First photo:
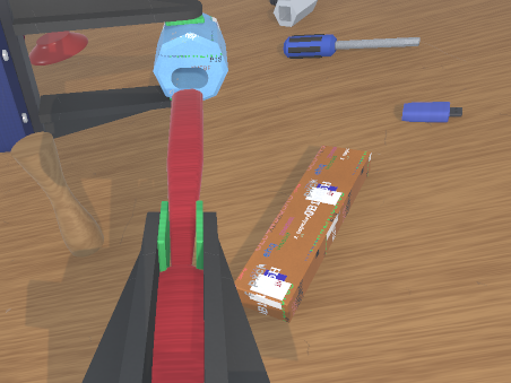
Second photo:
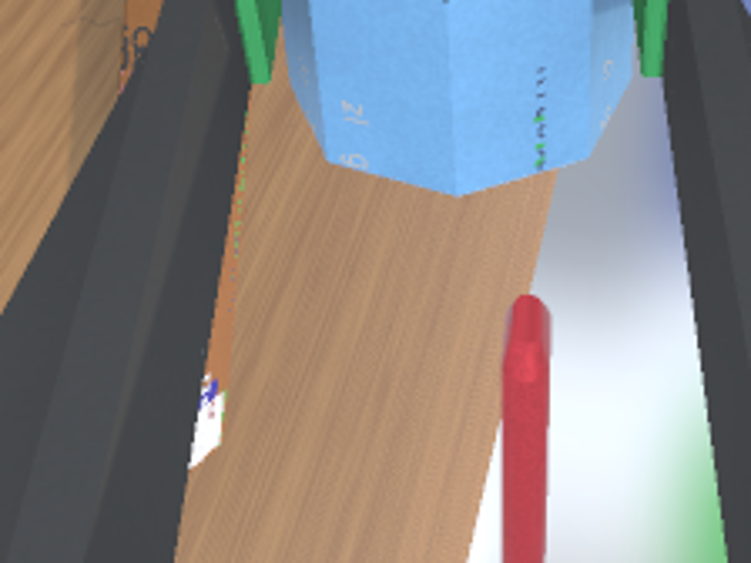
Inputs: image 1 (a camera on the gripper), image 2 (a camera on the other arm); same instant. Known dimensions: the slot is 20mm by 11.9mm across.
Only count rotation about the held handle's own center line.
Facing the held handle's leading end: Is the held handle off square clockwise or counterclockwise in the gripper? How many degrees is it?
Clockwise, 5°
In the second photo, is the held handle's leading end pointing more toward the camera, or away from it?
Toward
